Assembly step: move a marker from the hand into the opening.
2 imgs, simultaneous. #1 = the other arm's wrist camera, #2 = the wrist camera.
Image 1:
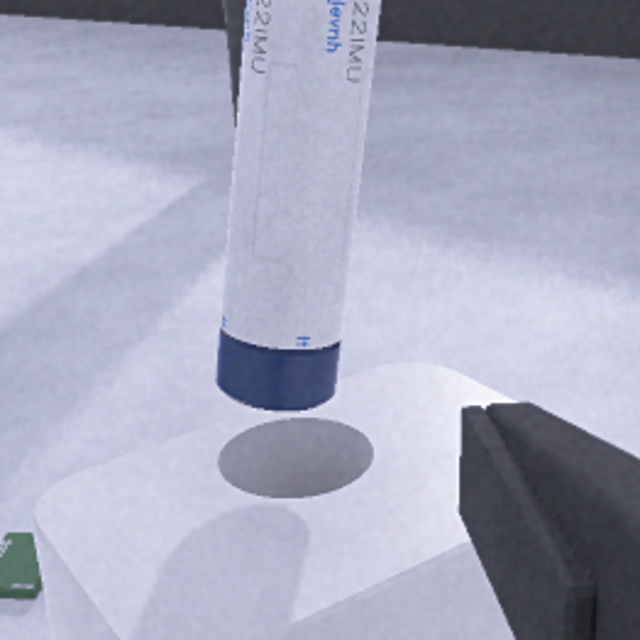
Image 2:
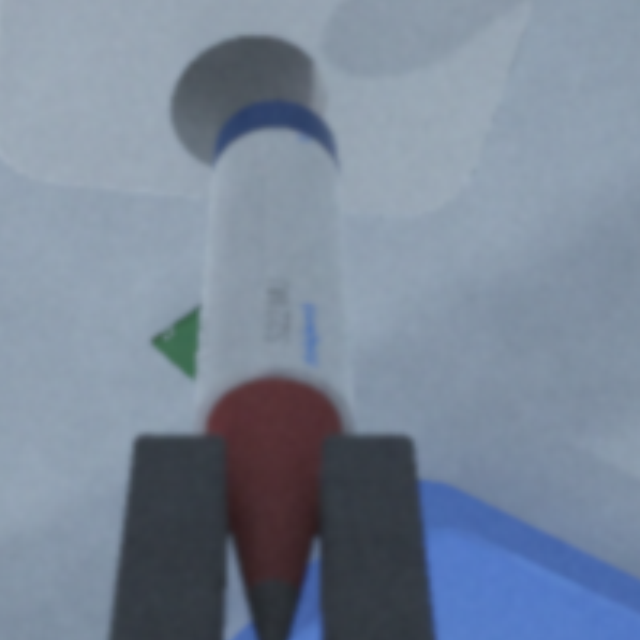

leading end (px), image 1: [275, 390]
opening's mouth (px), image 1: [295, 455]
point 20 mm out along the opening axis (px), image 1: [285, 337]
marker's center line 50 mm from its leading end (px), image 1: [308, 52]
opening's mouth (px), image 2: [249, 105]
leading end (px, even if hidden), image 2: [275, 151]
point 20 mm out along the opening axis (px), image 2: [272, 177]
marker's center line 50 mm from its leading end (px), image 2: [274, 355]
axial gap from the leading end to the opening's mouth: 11.7 mm
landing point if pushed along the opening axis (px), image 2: [262, 111]
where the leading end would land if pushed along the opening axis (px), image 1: [281, 458]

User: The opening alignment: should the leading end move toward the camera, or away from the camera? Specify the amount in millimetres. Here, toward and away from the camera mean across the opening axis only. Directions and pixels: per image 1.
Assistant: away, 0.5 mm

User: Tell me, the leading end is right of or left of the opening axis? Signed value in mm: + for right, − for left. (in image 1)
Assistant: -2.3

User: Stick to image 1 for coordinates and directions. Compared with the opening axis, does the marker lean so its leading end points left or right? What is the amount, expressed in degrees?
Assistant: left, 10 degrees

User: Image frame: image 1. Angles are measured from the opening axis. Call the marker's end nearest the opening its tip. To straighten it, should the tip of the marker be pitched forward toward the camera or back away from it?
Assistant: The tip should be pitched back away from the camera.

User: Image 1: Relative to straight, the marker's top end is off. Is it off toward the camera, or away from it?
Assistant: away
